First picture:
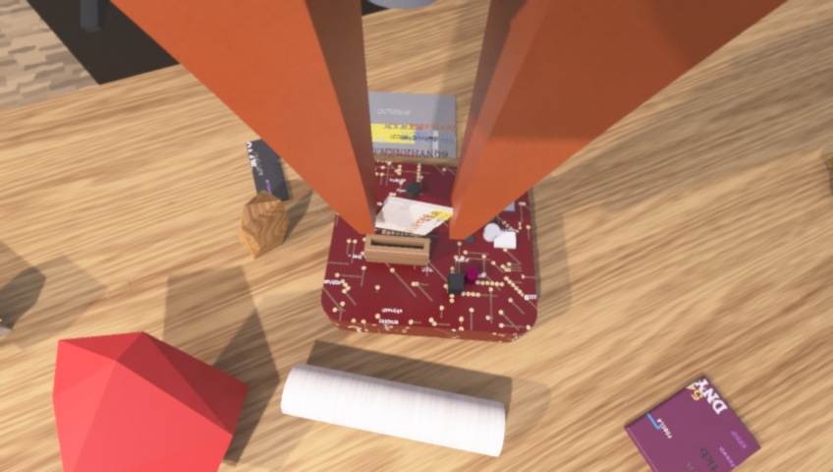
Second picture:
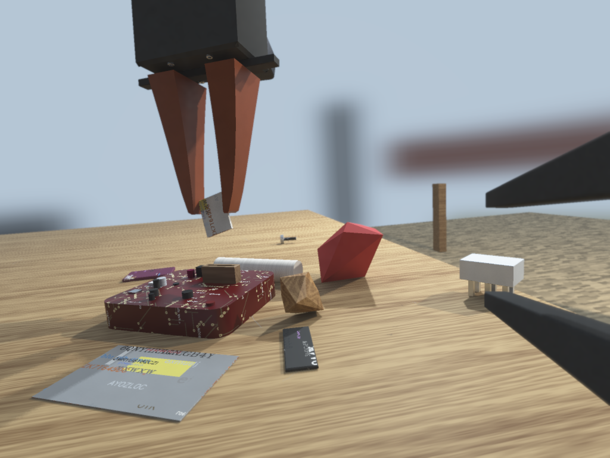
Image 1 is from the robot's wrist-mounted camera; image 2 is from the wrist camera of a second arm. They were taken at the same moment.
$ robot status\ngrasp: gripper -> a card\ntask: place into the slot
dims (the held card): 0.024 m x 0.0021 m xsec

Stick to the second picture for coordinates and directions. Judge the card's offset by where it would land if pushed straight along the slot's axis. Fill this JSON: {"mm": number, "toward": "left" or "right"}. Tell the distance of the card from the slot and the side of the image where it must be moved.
{"mm": 2, "toward": "left"}
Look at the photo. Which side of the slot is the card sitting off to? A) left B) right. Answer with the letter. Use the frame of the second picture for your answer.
B
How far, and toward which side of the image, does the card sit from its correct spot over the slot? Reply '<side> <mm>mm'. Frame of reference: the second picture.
right 2mm
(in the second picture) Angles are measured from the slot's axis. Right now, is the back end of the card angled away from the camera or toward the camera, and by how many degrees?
Away from the camera, 19 degrees
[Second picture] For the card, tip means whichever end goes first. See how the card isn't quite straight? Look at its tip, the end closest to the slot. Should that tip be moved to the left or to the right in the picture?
Left
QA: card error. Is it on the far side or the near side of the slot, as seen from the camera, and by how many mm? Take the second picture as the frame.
Far side, 4 mm
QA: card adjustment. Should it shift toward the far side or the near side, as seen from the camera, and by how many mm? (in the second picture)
Near side, 4 mm
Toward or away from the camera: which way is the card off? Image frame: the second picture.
Away from the camera
